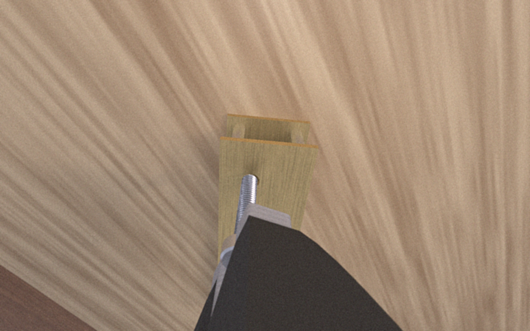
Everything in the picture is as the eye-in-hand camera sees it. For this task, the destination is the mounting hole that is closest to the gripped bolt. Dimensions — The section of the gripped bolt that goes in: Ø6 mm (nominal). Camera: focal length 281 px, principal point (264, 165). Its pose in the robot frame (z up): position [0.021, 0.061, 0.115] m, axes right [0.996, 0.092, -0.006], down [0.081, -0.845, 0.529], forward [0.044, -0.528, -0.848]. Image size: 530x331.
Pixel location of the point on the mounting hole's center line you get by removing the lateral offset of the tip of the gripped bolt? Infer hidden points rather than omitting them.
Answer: (250, 185)
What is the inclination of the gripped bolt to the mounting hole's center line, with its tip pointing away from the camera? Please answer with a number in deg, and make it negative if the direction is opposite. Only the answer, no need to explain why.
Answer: -1
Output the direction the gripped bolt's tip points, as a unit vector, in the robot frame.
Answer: [0.01, 0.03, -1.00]
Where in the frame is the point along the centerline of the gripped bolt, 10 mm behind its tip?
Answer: (247, 197)
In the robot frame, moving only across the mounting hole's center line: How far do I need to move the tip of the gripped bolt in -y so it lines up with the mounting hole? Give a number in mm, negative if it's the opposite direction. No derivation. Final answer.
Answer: 2.5
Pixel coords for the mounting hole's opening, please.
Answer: (251, 181)
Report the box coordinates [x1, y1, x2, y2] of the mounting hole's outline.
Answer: [242, 173, 259, 187]
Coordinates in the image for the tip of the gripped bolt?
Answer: (249, 180)
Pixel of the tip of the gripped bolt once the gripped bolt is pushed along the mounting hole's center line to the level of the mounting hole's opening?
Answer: (249, 175)
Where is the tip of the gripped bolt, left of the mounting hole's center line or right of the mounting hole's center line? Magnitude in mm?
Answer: Left, 0.6 mm
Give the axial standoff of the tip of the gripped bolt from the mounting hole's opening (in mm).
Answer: 3.2 mm
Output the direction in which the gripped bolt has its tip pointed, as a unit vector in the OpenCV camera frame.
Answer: [0.02, -0.55, 0.83]
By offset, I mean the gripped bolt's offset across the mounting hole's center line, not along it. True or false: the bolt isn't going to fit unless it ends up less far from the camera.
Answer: False
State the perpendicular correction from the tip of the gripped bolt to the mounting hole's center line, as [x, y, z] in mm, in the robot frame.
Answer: [0.6, -2.5, 0.0]
